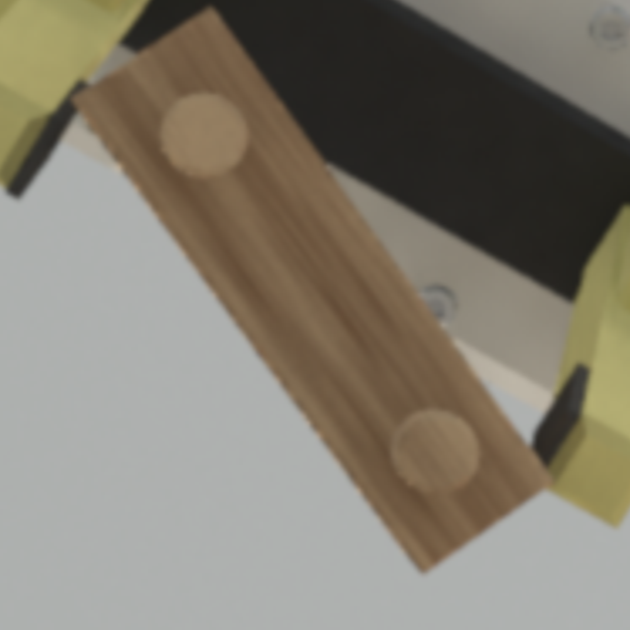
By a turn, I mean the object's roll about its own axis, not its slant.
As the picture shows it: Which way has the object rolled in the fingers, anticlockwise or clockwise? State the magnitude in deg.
25° clockwise
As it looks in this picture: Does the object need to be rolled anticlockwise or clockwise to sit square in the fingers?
Anticlockwise
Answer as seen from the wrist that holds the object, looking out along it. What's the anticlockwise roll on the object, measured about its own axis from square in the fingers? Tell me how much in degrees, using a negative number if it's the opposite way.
+25
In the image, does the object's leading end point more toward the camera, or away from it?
Toward
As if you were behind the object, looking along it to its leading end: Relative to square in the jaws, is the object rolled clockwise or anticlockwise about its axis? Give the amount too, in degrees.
25° anticlockwise
